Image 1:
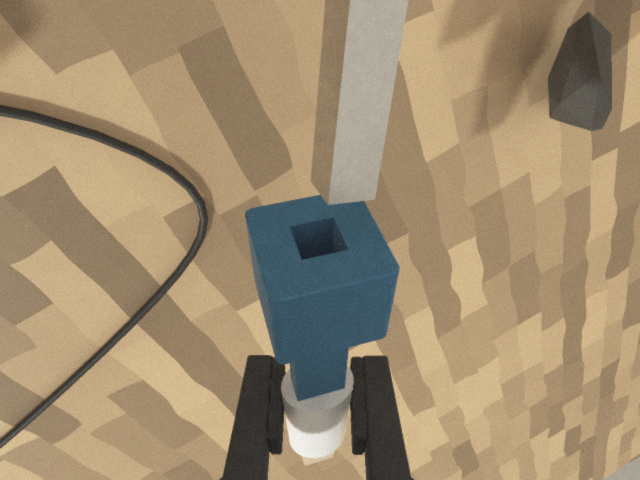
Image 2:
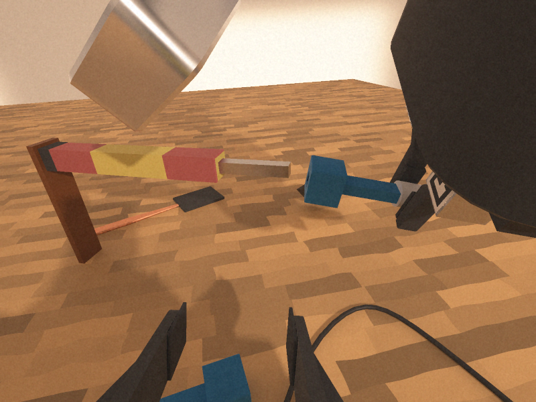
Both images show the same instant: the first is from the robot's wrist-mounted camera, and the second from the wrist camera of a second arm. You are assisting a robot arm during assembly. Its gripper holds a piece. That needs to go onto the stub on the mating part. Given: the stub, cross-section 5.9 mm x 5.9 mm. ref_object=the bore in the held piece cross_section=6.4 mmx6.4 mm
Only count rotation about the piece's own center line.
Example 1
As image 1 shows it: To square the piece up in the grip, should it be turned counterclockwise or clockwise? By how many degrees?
Clockwise, 17°
